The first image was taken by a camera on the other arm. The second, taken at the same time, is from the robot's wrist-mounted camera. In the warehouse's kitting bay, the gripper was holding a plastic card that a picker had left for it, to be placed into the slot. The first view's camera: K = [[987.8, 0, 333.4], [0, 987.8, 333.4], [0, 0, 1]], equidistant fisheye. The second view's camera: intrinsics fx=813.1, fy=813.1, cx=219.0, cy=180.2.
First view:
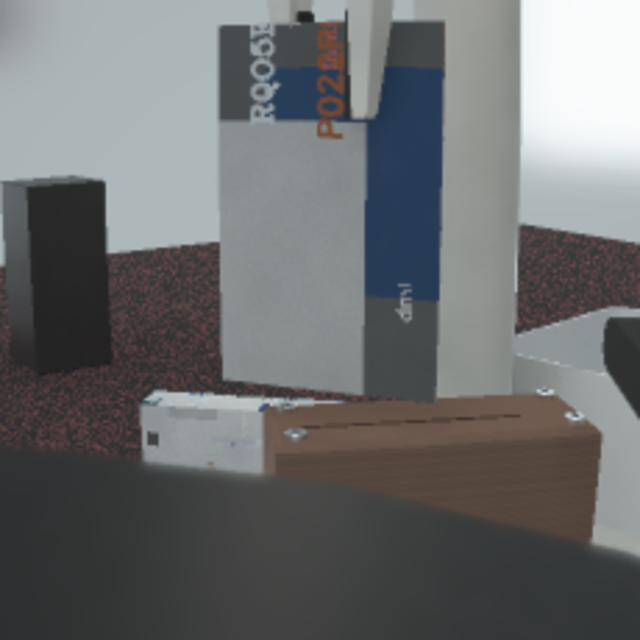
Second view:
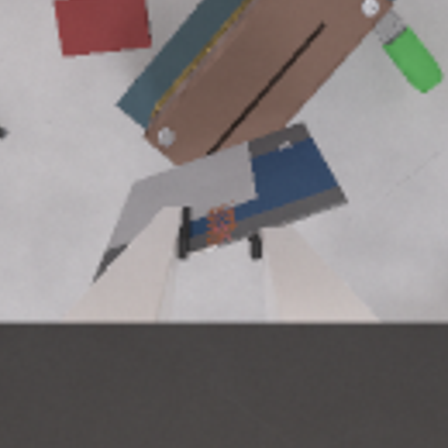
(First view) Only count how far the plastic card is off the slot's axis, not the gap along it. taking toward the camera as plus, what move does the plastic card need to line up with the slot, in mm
-5 mm

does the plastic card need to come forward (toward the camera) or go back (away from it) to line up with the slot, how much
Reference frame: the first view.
back, 5 mm

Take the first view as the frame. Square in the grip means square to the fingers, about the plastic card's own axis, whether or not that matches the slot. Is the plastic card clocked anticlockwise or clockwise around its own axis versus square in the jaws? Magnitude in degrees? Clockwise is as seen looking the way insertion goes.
Anticlockwise, 20.0°

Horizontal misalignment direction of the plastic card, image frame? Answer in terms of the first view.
left

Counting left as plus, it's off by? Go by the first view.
21 mm

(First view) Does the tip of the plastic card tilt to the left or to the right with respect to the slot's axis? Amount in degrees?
0.0°

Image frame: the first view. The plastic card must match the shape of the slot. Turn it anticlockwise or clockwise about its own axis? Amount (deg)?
Anticlockwise, 29.2°
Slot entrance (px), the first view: [413, 421]
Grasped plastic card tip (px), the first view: [325, 391]
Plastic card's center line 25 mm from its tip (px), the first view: [325, 287]
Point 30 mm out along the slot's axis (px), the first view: [416, 301]
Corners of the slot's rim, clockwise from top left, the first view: [303, 426], [516, 414], [518, 416], [304, 428]
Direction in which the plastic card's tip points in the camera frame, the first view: [0.00, 0.97, 0.24]
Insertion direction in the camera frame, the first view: [0.00, 0.97, 0.24]
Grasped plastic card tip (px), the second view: [218, 153]
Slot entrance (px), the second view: [263, 92]
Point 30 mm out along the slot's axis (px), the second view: [269, 108]
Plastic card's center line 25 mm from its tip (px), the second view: [217, 173]
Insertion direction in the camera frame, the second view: [0.00, -0.25, 0.97]
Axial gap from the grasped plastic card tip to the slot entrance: 9 mm
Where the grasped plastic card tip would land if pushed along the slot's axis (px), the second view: [218, 147]
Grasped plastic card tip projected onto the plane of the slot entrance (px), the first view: [325, 426]
